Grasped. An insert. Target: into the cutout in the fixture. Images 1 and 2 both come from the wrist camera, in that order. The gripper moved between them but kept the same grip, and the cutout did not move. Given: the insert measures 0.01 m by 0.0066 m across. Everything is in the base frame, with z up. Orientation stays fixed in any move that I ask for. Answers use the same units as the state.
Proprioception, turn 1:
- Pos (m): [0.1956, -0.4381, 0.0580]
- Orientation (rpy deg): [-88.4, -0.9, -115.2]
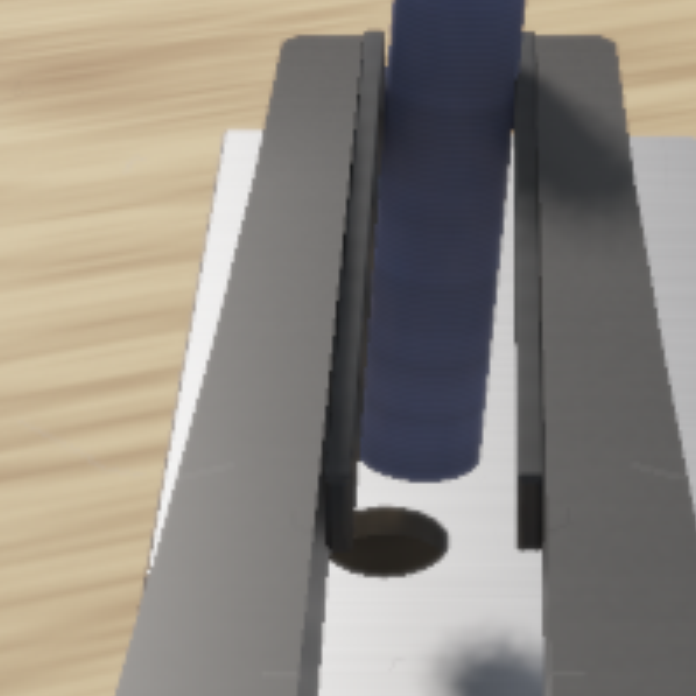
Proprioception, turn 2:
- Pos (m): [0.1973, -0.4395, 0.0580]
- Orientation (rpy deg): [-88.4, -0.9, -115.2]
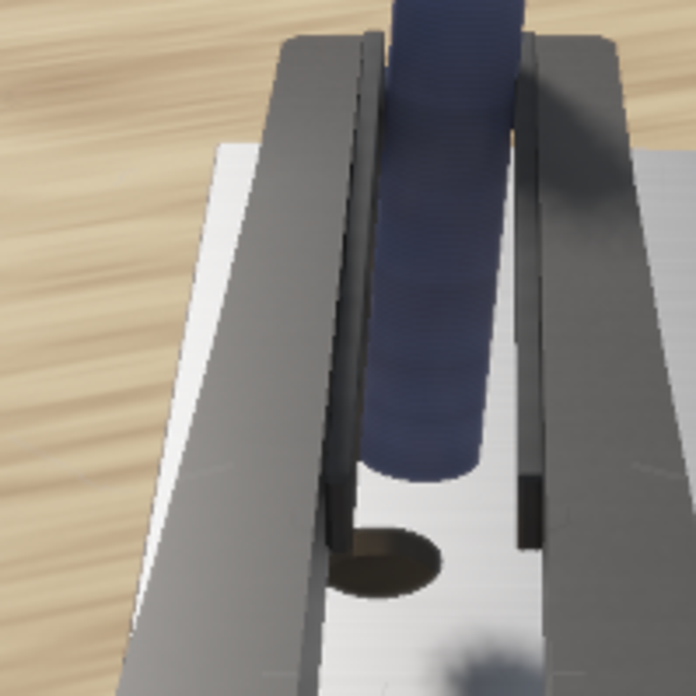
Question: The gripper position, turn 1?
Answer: [0.1956, -0.4381, 0.0580]
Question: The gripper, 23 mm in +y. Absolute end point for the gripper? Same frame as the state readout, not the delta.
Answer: [0.1973, -0.4165, 0.0580]
